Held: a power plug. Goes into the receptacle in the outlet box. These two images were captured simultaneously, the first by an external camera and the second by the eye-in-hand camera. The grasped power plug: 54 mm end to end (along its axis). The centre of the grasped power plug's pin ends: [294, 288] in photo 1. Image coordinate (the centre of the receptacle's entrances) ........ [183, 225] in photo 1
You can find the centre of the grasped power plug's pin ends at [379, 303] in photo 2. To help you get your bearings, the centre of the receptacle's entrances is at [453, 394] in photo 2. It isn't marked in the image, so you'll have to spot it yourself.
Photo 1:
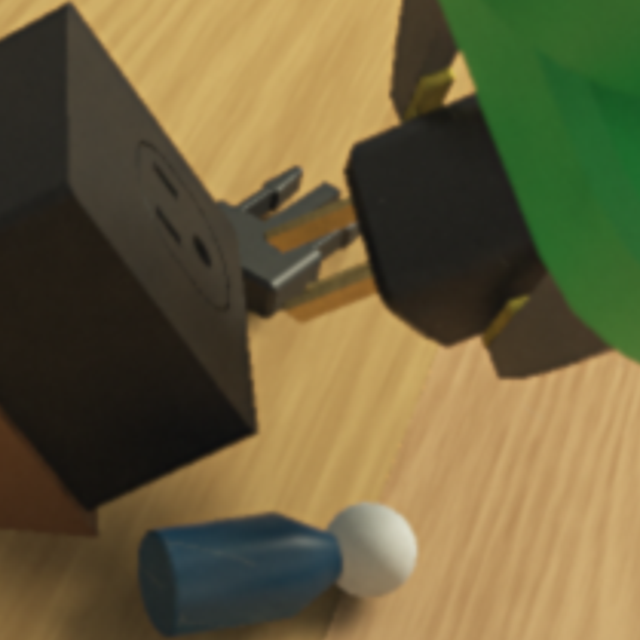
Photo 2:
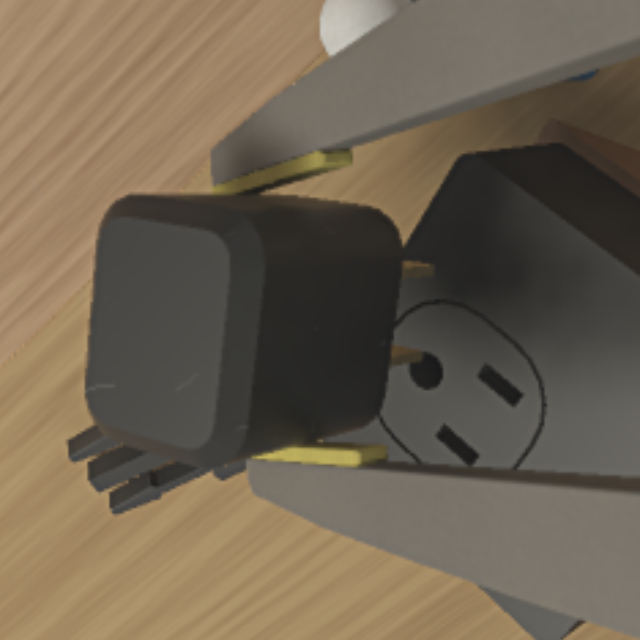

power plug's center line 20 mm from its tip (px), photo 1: [408, 242]
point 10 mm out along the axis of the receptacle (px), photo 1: [237, 199]
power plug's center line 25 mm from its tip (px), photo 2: [289, 314]
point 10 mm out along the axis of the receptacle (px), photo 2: [420, 407]
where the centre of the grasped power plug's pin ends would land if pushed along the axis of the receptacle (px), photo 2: [420, 293]
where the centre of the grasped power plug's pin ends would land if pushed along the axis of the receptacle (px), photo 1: [229, 319]
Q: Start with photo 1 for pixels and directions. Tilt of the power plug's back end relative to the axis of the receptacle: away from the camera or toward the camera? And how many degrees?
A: 4° toward
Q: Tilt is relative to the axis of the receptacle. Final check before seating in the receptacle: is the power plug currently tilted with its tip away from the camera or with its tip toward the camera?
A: It is tilted with its tip 4° away from the camera.
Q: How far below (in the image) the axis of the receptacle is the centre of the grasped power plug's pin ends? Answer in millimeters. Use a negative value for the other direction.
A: 16.7
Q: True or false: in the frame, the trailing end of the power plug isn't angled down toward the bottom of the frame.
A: False
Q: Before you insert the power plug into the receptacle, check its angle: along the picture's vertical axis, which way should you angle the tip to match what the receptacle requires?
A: Down
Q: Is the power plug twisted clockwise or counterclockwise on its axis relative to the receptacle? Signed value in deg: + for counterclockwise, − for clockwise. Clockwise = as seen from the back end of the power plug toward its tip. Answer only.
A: 28
